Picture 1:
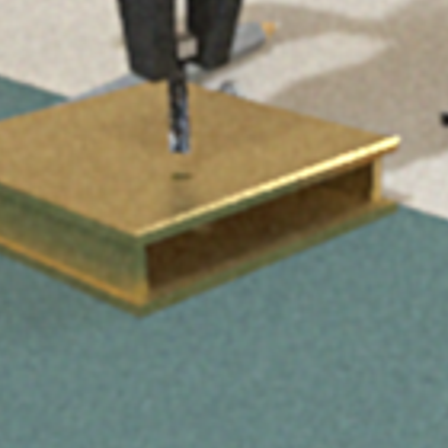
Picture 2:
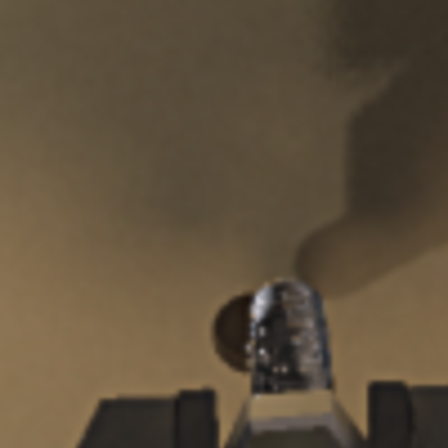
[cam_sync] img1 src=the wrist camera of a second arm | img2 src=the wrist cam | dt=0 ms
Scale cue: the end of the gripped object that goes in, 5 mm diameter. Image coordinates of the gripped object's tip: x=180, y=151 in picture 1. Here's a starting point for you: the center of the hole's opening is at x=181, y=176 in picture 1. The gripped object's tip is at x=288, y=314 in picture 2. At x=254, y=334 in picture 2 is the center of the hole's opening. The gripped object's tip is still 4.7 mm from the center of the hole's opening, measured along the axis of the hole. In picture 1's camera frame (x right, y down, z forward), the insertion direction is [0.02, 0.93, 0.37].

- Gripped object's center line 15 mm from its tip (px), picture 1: x=177, y=86
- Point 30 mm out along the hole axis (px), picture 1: x=175, y=44
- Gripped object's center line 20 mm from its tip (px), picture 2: x=294, y=440
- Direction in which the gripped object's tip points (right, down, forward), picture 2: [0.03, -0.18, 0.98]
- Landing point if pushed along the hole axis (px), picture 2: x=287, y=289
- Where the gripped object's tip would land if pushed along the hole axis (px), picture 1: x=181, y=171
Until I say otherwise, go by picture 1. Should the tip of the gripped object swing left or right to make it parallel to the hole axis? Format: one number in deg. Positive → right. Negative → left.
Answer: 0.0
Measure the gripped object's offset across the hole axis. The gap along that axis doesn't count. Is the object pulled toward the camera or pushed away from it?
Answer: pushed
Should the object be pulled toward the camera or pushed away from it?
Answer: pulled
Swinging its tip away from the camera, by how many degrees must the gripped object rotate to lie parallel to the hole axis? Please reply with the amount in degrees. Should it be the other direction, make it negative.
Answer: 0.0
